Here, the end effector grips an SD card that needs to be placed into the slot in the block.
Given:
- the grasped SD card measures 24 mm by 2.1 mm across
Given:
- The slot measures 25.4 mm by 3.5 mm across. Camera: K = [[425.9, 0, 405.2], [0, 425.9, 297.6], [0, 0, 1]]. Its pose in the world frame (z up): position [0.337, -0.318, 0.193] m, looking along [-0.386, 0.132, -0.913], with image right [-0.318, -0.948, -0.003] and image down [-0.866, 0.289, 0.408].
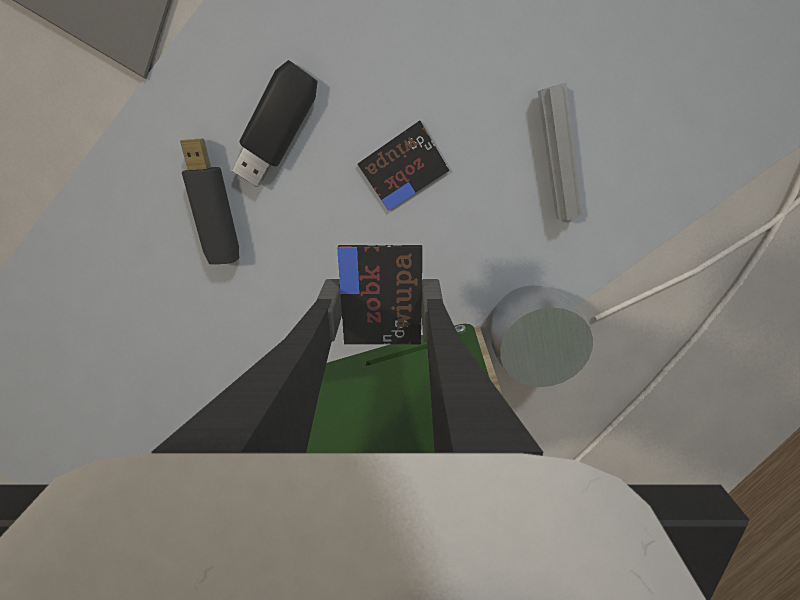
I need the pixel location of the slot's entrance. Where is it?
(397, 354)
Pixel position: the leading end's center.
(382, 343)
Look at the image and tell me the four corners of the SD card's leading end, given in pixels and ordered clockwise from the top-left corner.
(344, 341), (420, 341), (420, 345), (344, 345)
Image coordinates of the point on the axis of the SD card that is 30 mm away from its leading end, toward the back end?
(380, 252)
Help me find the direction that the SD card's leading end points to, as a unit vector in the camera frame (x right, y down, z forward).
[0.00, 0.91, 0.42]
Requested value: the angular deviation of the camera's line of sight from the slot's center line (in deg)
61 degrees
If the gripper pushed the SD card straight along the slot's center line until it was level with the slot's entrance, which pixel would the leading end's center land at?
(402, 391)
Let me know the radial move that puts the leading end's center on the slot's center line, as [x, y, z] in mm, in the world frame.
[0.0, 2.4, -24.2]
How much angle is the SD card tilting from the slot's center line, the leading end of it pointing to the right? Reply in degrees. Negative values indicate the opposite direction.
-18
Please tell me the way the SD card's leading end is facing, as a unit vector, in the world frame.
[-0.95, 0.32, -0.02]
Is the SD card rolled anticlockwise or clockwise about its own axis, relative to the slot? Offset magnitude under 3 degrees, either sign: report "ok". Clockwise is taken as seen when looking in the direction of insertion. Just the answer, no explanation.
ok
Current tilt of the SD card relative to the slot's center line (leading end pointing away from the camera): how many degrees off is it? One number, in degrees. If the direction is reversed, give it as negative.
+5
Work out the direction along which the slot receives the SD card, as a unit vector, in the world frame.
[-1.00, 0.00, 0.00]
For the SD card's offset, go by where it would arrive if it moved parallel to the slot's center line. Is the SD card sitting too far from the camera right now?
No
